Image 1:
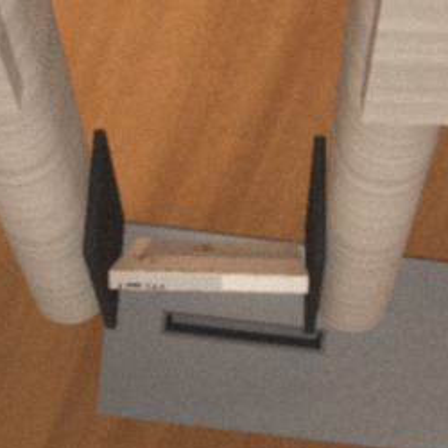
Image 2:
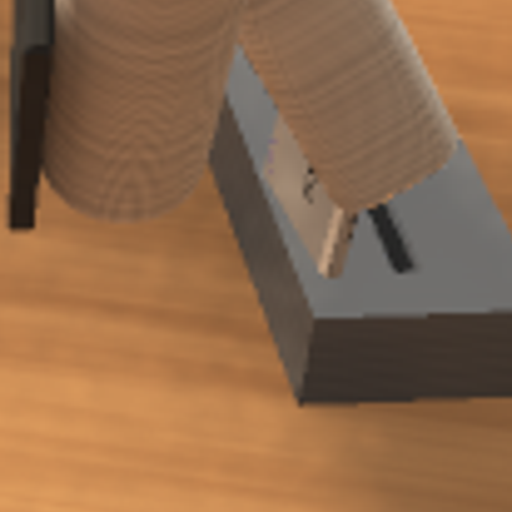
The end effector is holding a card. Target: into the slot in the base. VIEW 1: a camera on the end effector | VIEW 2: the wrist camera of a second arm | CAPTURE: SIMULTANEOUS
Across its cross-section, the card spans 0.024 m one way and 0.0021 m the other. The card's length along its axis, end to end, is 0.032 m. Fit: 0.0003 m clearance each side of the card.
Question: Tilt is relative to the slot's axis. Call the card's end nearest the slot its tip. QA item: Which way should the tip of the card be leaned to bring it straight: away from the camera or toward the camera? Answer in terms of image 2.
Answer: The tip should be leaned 3° away from the camera.
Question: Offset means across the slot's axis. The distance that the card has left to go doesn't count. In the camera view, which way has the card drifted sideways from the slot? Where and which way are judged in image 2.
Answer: To the left
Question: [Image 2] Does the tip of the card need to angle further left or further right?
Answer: Further right
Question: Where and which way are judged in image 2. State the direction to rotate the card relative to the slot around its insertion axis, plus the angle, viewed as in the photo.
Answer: clockwise, 5°
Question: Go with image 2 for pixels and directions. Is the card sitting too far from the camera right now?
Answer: No
